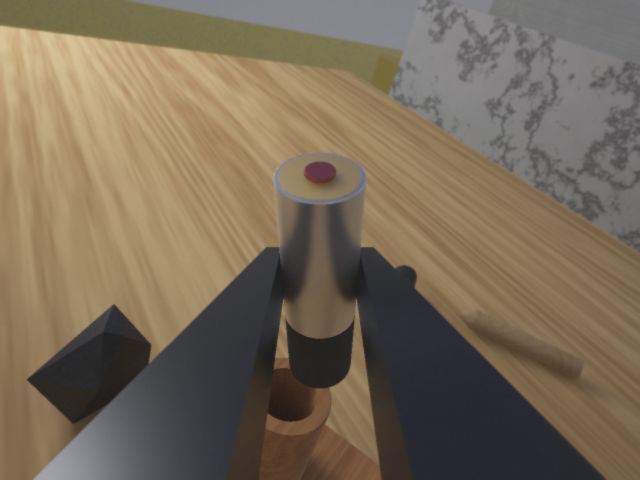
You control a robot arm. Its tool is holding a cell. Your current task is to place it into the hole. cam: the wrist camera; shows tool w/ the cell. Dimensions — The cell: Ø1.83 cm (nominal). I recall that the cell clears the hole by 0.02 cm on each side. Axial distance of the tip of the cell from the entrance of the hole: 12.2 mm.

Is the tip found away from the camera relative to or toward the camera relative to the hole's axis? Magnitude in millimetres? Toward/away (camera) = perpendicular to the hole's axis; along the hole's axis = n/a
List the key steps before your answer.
Tip at (320, 361), hole at (287, 393)
Gap along the axis ≈ 12.2 mm
Pushed straight in, it lands at (310, 386)
Its miss has a component of 14.6 px away from the camera
Scale that way ≈ 2.71 px/mm
Offset = 14.6 / 2.71 = 5.4 mm
So: away, 5.4 mm
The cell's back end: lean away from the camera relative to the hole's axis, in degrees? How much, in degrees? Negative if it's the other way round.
-11
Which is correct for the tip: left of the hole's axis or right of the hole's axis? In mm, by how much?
right, 5.8 mm
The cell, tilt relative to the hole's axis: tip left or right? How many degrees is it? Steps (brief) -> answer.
Tip at (320, 361)
50 mm back along its center line: (320, 232)
If it were straight, that would be at (373, 221)
The difference has a component of 45.5 px left
At about 4.42 px/mm, that's 45.5 / 4.42 = 10.3 mm
Its back end leans asin(10.3 / 50) = 12° that way, so its tip points right
So: right, 12°
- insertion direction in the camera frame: [-0.25, 0.80, 0.54]
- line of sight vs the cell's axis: 33°
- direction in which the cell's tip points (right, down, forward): [0.00, 0.75, 0.66]
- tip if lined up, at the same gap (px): (296, 367)
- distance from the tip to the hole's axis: 7.9 mm
